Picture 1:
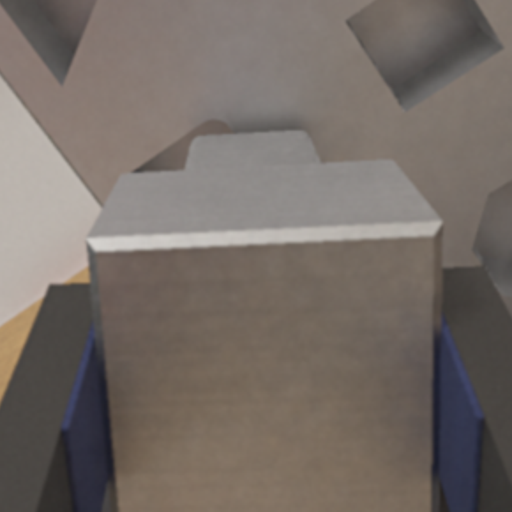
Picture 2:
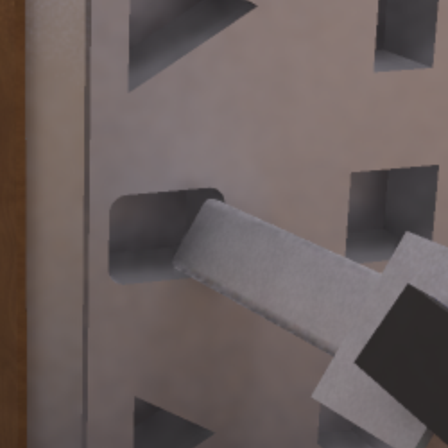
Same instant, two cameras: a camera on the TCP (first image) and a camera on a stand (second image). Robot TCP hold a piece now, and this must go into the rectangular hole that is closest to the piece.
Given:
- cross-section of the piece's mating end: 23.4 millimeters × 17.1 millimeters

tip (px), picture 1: (251, 176)
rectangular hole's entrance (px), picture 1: (194, 188)
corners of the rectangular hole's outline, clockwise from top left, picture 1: (113, 184), (218, 111), (275, 192), (170, 260)
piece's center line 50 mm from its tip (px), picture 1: (256, 243)
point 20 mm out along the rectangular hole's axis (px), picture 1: (185, 219)
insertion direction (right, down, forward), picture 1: [0.11, -0.37, 0.92]
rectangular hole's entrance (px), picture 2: (166, 236)
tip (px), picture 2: (229, 252)
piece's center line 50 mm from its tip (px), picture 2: (351, 314)
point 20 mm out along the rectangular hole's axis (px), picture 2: (200, 263)
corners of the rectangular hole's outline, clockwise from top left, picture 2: (109, 196), (225, 186), (221, 274), (108, 286)
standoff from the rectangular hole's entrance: 6.2 mm
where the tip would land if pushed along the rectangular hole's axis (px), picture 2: (218, 244)
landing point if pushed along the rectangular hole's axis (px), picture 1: (252, 167)
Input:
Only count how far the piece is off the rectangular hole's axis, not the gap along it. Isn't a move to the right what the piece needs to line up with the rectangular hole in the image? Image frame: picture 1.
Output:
No
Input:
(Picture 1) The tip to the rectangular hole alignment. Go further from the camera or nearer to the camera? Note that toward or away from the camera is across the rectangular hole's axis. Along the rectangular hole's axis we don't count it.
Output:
further
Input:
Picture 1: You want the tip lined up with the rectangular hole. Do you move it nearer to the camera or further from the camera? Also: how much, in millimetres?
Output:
further, 6.5 mm
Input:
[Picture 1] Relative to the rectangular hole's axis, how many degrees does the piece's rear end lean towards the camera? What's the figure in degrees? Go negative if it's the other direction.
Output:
5
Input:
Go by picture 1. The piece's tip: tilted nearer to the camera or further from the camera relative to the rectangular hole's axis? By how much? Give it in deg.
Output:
further, 5 degrees
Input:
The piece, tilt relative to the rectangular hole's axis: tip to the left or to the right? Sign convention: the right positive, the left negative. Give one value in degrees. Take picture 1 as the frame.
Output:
-1
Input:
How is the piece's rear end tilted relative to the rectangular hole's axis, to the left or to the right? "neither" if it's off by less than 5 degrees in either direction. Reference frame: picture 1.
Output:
neither
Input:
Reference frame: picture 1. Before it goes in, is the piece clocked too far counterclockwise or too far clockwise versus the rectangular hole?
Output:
clockwise
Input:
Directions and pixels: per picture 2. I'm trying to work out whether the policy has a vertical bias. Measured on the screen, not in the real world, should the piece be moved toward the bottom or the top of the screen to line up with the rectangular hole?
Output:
Top
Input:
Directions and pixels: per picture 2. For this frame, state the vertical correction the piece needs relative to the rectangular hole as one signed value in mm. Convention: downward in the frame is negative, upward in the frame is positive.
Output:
+2.8 mm
